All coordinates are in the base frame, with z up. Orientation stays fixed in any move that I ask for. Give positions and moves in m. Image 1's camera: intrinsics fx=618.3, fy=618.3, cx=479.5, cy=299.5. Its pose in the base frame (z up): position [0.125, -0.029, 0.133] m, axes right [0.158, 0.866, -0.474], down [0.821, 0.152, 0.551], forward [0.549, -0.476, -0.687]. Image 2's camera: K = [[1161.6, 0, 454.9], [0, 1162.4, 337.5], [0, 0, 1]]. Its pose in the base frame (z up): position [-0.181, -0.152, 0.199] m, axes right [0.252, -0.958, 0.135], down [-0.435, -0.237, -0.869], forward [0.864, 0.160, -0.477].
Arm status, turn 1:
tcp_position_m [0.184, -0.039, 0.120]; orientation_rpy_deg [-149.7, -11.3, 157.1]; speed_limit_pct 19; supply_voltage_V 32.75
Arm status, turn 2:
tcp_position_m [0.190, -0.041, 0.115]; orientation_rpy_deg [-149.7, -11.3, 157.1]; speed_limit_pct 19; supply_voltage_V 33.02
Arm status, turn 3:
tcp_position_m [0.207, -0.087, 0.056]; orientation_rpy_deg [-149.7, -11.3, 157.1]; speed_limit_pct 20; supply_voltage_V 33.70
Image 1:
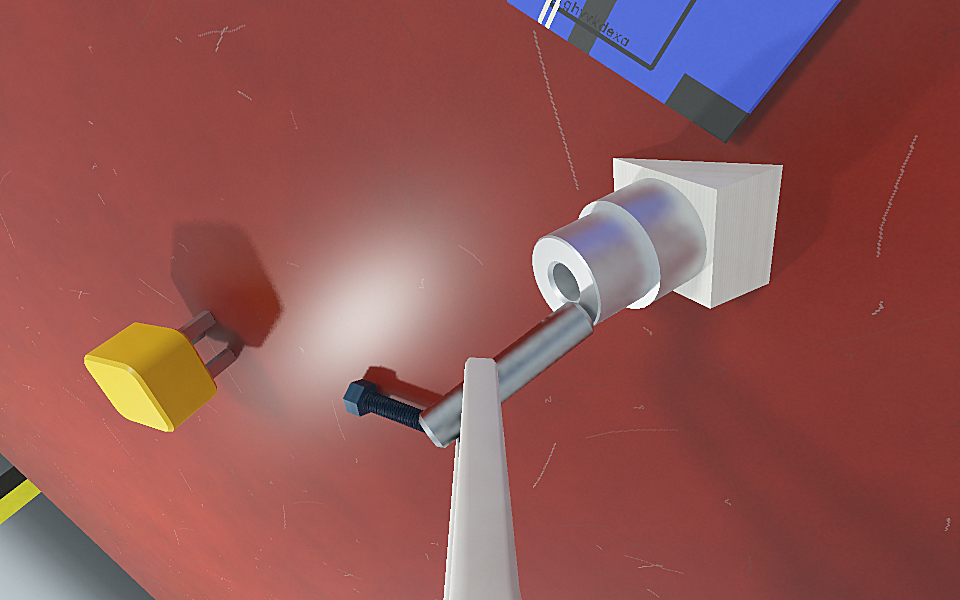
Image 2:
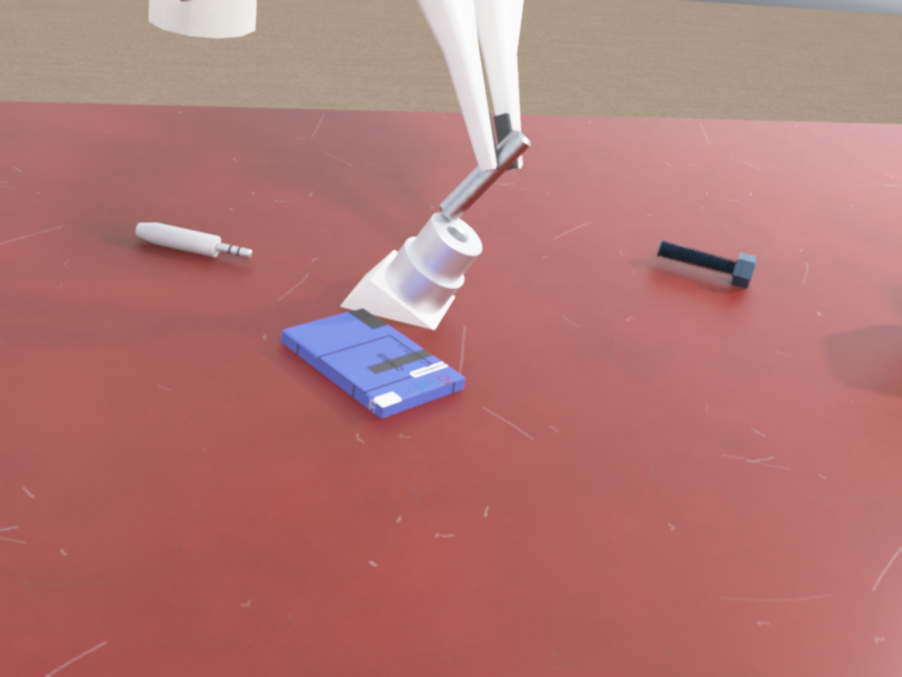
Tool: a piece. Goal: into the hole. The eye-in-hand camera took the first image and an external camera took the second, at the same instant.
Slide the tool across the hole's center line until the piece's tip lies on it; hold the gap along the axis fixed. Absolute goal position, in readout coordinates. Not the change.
[0.203, -0.093, 0.053]

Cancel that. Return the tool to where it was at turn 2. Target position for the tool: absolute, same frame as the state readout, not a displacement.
[0.190, -0.041, 0.115]
